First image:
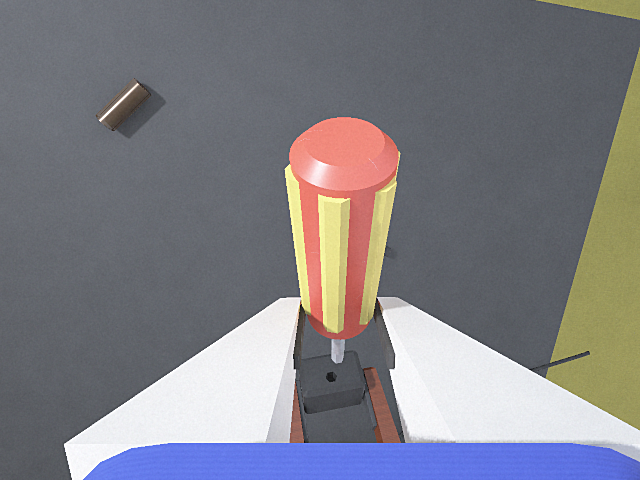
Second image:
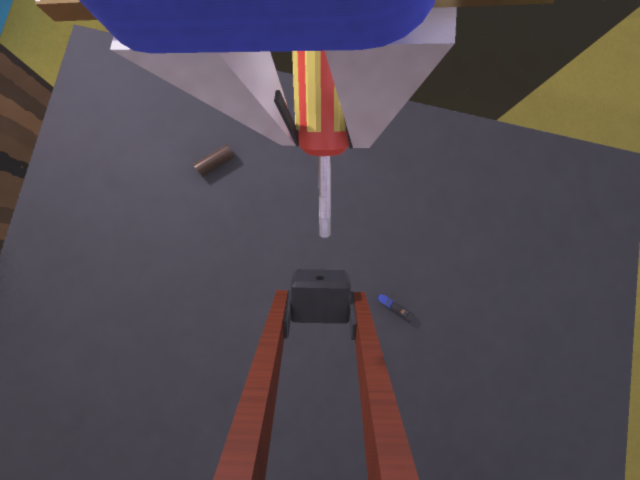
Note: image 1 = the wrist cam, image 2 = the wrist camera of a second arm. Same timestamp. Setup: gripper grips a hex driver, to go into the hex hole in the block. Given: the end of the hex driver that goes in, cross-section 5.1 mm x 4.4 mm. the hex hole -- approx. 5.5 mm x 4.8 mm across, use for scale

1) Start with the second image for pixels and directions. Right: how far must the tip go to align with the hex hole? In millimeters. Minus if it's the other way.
-1.8
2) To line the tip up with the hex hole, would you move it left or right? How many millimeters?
1.8 mm left
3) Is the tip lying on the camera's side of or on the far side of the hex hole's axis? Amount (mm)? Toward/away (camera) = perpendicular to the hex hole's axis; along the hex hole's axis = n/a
3.2 mm to the camera's side
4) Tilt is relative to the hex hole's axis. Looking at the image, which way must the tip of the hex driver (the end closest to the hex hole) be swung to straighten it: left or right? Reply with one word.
left
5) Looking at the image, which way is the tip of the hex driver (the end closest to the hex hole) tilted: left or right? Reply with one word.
right
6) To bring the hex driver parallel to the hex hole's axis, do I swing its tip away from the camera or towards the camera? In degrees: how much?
6° towards
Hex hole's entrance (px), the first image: (331, 376)
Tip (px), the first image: (337, 358)
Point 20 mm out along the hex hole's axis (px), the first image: (331, 355)
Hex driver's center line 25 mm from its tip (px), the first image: (338, 331)
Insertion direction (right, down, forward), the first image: [0.01, 0.71, 0.71]
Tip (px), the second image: (324, 236)
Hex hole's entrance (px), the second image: (320, 278)
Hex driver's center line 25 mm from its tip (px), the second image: (324, 184)
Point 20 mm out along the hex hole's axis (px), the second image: (320, 240)
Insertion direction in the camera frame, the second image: [-0.02, 0.94, 0.33]
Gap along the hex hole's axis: 23.5 mm
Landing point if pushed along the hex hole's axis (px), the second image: (323, 280)
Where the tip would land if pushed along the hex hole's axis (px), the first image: (336, 382)
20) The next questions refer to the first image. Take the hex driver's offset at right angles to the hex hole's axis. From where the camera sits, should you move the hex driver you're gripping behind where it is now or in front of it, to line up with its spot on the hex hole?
Behind
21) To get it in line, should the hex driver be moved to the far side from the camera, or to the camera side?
To the far side from the camera, 2.7 mm.
